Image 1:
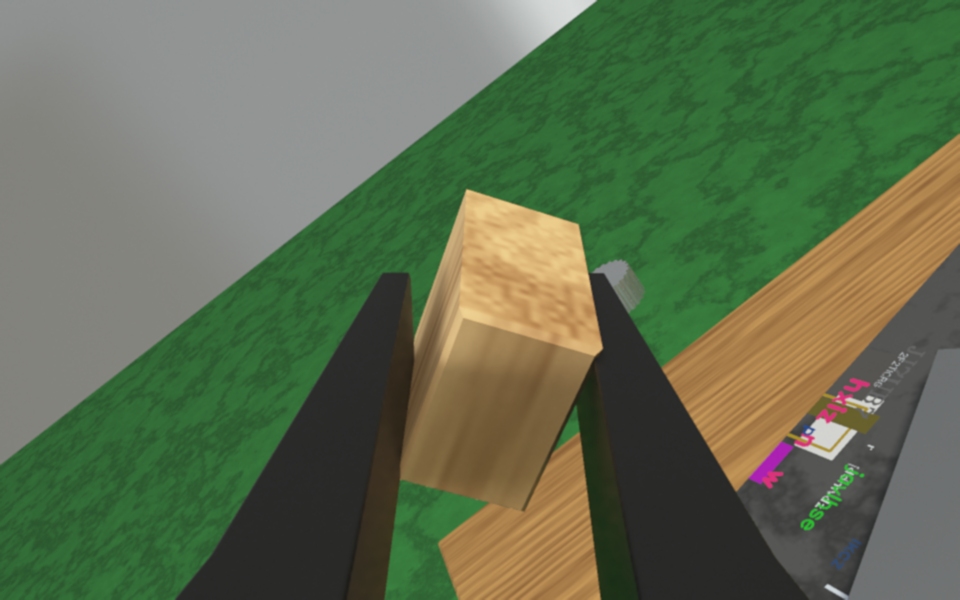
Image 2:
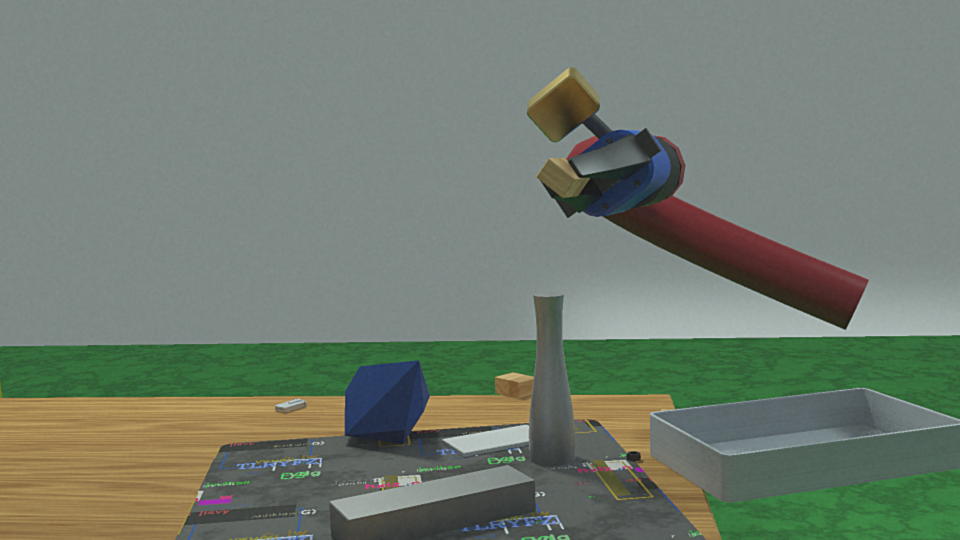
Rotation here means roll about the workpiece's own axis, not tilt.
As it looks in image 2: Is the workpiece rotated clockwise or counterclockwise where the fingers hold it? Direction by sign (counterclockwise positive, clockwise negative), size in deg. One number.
19
